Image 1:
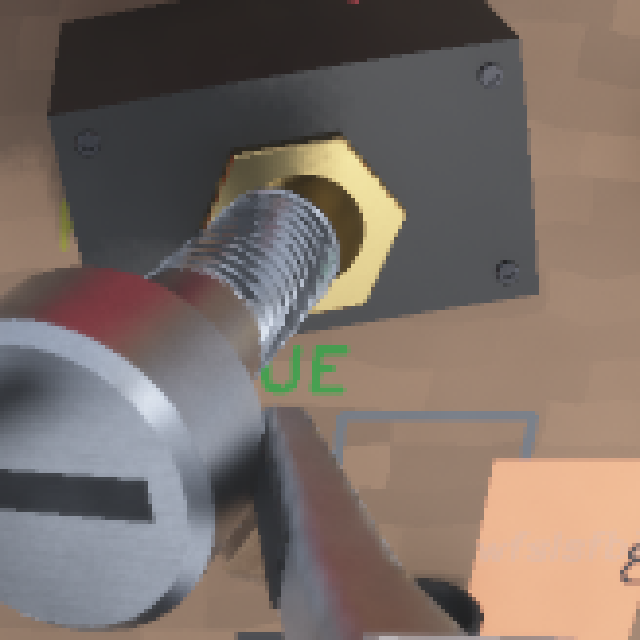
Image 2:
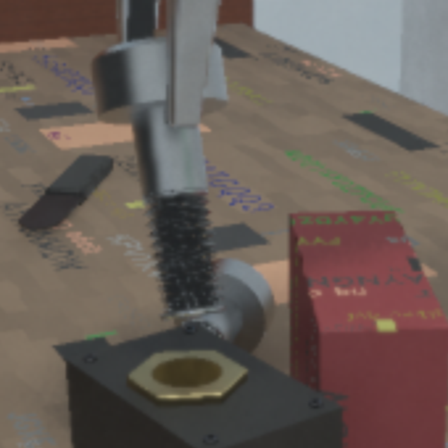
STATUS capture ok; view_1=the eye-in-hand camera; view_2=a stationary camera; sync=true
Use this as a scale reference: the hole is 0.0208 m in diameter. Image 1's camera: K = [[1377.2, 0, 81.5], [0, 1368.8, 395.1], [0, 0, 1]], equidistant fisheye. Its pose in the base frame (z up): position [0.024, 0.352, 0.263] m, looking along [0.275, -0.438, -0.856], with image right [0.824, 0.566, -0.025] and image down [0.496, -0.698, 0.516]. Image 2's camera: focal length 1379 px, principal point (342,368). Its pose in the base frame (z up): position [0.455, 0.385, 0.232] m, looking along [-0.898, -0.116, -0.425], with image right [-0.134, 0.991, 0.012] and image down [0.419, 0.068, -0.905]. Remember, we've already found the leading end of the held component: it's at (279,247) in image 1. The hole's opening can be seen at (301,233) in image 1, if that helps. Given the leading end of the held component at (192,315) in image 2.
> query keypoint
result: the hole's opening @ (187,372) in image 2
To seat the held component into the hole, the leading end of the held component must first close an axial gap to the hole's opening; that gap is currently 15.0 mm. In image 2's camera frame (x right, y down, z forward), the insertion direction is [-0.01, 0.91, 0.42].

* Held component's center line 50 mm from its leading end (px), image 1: (144,385)
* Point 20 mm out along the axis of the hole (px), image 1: (316,288)
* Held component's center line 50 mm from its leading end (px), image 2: (168,144)
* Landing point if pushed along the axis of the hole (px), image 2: (194,362)
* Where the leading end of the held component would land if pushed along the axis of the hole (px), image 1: (270,208)

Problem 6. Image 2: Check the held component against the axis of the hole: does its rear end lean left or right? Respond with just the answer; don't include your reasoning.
Left

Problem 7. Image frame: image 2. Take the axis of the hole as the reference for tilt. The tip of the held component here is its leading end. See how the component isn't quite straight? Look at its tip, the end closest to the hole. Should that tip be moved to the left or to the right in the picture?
Left

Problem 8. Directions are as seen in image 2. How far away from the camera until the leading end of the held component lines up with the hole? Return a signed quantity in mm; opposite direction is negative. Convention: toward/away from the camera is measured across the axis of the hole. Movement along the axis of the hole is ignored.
-6.5

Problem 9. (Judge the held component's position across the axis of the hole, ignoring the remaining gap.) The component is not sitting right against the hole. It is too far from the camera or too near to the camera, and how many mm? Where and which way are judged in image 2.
Too far from the camera, by 6.5 mm.

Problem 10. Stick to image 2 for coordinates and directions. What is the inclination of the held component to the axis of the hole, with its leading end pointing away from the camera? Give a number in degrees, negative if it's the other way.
-24

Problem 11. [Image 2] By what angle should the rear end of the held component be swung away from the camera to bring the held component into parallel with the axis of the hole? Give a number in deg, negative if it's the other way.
-24

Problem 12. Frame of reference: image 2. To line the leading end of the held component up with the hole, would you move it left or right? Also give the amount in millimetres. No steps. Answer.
Left, 2.2 mm
